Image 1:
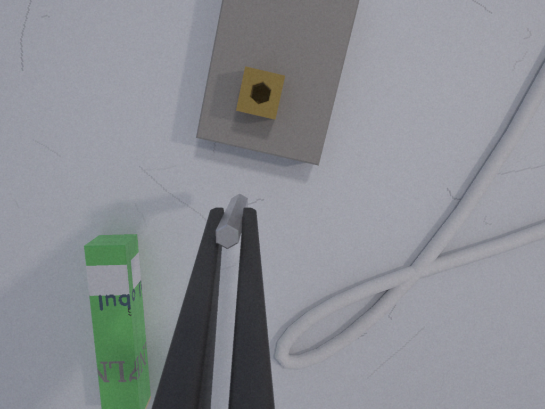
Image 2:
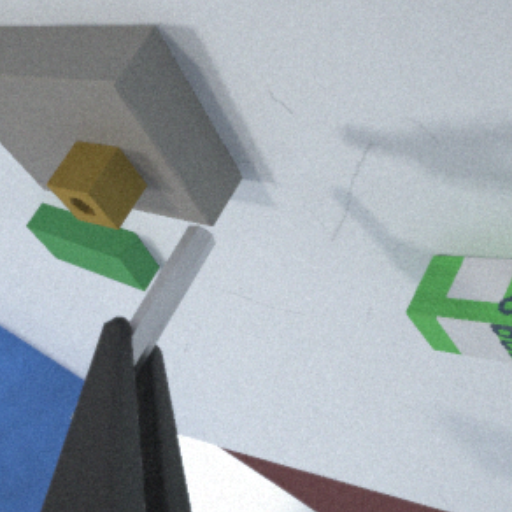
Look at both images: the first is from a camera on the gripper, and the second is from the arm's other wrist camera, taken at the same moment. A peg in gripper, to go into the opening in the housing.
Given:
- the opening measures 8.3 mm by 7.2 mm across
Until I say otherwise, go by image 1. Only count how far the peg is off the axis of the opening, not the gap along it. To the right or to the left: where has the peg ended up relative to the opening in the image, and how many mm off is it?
To the left, 8.3 mm
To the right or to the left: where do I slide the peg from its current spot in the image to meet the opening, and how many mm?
To the right, 8.3 mm
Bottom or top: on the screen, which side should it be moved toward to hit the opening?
top
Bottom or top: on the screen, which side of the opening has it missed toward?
bottom
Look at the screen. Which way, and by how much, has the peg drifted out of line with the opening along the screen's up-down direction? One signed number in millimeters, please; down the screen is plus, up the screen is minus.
+41.9 mm
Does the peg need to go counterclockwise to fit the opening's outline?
No
